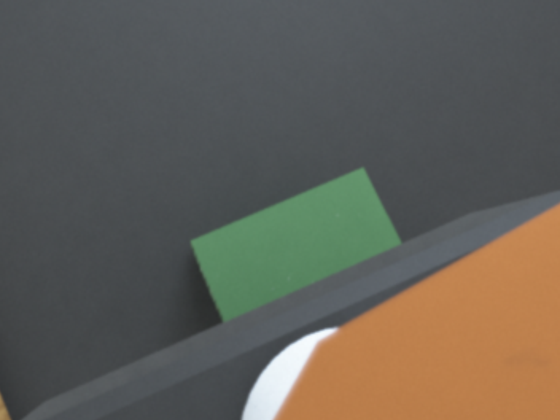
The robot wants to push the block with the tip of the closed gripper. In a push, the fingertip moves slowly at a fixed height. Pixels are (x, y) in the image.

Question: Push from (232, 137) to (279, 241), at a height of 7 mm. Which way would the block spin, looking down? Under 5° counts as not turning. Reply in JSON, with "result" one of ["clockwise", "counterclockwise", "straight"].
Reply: {"result": "straight"}
